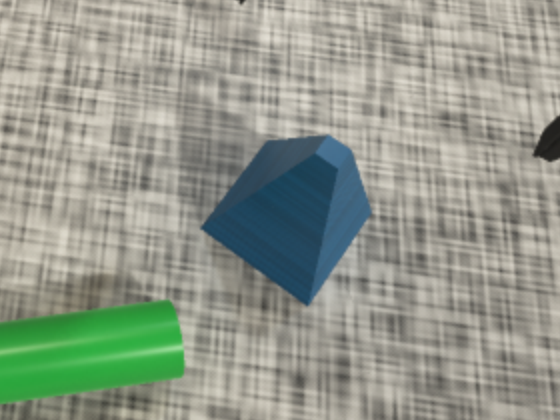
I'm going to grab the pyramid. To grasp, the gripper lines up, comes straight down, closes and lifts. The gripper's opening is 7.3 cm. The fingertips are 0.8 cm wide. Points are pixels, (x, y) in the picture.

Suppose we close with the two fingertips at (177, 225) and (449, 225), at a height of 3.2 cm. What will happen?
It slips out as the fingers close.
